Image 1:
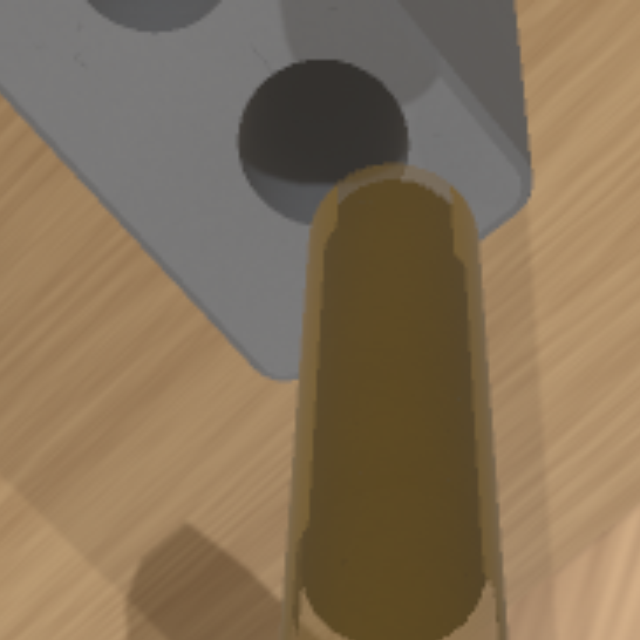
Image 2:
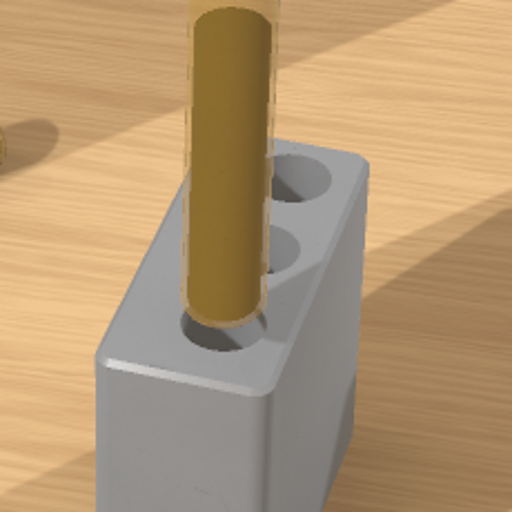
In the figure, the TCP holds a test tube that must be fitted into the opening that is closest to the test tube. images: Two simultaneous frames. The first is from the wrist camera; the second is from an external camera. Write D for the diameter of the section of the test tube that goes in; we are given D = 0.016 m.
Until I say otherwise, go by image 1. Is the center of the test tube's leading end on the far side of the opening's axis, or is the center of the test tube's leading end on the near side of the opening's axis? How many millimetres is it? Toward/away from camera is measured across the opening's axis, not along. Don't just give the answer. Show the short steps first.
Image 1: tip at (393, 242), opening at (323, 144)
Image 2: tip at (223, 304), opening at (223, 323)
Let g be the gap along the axis, d the offset away from image 1's camera, and s the offset to the right in image 1
s ≈ 7.2 mm
In image 1 it looks 8.1 mm out along the axis: 0.34 g + 0.94 d - 0.04 s = 8.1
In image 2 it looks 3.7 mm out along the axis: 0.78 g - 0.33 d - 0.54 s = 3.7
Solving: g = 11.7 mm, d = 4.7 mm
Answer: far side, 4.7 mm
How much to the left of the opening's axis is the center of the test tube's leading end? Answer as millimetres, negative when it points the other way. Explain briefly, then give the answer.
Tip at (393, 242), opening at (323, 144)
Gap along the axis ≈ 11.7 mm
Pushed straight in, it lands at (394, 196)
Its miss has a component of 74.3 px right
Scale that way ≈ 10.31 px/mm
Offset = 74.3 / 10.31 = 7.2 mm
Answer: -7.2
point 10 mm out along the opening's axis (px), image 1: (319, 183)
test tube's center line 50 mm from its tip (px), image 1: (393, 495)
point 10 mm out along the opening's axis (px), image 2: (224, 282)
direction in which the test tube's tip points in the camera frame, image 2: [-0.03, 0.79, 0.61]
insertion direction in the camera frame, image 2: [-0.02, 0.79, 0.61]
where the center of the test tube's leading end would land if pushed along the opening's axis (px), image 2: (221, 352)
